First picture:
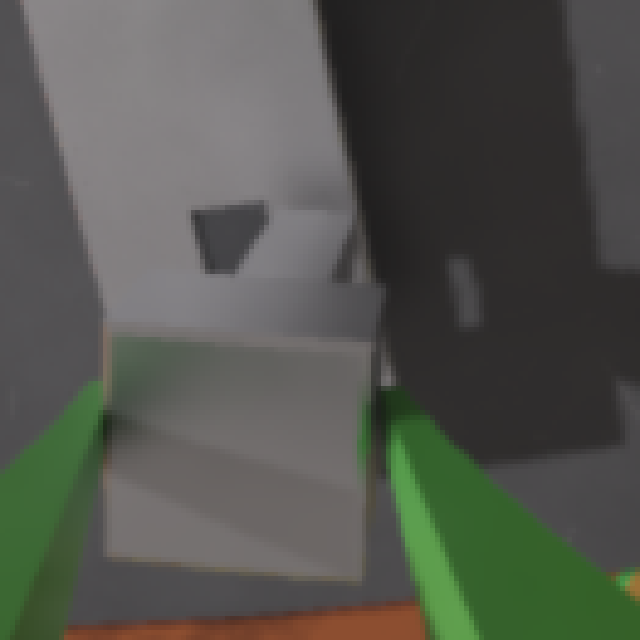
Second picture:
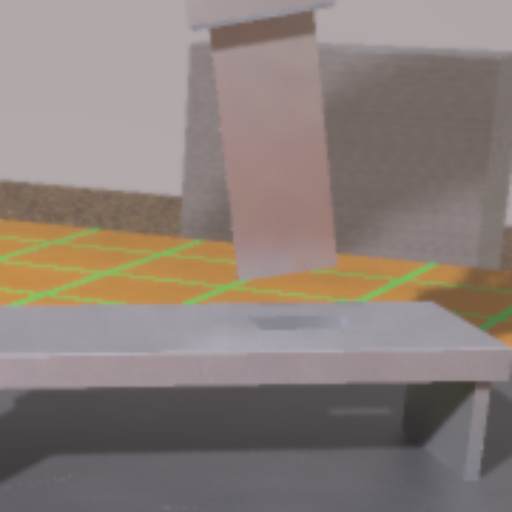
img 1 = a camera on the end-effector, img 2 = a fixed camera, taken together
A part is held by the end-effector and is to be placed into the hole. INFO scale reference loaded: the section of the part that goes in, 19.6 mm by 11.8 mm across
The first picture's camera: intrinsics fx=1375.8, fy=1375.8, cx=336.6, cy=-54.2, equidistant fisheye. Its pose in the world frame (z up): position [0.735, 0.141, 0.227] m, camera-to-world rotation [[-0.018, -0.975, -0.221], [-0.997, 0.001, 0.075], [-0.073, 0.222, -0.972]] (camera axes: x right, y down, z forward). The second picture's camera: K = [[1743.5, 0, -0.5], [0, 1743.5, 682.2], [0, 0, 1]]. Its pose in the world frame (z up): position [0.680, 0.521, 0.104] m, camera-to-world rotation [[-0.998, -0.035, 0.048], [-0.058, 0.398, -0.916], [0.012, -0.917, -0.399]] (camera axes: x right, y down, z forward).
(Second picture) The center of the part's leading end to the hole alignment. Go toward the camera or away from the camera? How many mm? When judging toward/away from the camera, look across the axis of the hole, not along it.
12 mm toward
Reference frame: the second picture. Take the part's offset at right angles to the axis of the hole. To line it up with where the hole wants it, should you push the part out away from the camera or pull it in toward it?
Pull in
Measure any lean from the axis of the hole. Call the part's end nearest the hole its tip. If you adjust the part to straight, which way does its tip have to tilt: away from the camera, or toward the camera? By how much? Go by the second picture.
Toward the camera, 3 degrees
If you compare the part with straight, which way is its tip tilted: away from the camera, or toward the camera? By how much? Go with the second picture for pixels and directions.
Away from the camera, 3 degrees
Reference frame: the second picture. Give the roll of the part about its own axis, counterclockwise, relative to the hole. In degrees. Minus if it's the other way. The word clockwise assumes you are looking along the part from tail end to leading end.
-12
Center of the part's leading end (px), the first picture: (314, 273)
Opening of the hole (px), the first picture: (240, 262)
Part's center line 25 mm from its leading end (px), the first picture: (291, 324)
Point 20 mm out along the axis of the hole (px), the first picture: (221, 322)
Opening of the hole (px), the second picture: (302, 322)
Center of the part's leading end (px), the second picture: (286, 267)
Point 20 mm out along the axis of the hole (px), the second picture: (310, 219)
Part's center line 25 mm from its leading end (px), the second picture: (273, 141)
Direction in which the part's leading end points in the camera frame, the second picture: [0.17, 0.90, 0.41]
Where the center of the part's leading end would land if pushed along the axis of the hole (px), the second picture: (283, 309)
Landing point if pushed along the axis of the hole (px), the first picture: (319, 249)
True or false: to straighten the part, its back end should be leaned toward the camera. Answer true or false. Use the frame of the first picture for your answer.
false
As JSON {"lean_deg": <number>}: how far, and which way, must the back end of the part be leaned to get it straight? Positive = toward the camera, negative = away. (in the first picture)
{"lean_deg": -10}
